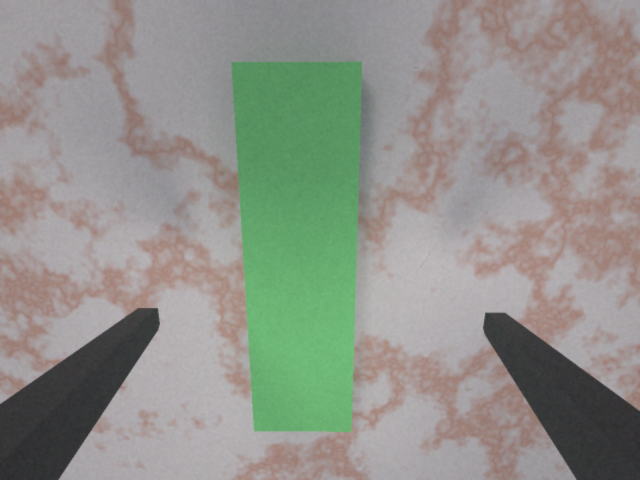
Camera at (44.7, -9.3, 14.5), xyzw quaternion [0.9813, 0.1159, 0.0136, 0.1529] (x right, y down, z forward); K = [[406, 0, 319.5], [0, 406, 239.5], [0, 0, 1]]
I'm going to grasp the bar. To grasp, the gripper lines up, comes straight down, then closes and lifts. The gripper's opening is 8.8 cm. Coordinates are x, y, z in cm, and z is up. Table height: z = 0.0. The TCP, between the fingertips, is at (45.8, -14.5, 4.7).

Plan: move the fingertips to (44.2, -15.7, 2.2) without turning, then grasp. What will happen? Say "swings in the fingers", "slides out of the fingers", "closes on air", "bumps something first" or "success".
closes on air

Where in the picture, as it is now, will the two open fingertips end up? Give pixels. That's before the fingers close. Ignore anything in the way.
(134, 300) and (396, 304)
